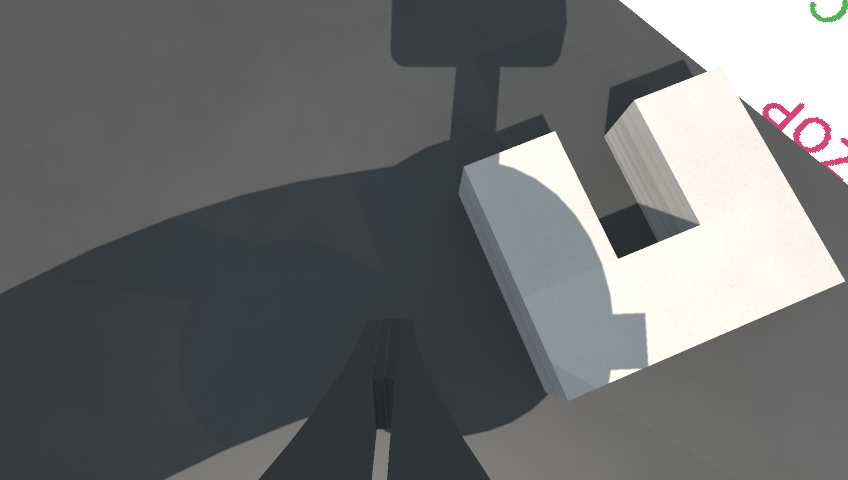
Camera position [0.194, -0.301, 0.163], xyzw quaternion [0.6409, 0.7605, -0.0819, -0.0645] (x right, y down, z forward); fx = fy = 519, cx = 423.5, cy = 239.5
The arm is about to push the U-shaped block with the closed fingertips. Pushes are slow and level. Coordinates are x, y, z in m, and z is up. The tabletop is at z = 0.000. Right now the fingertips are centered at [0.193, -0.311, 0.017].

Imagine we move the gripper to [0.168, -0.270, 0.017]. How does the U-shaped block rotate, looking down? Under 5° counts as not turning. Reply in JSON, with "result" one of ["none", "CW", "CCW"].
{"result": "none"}
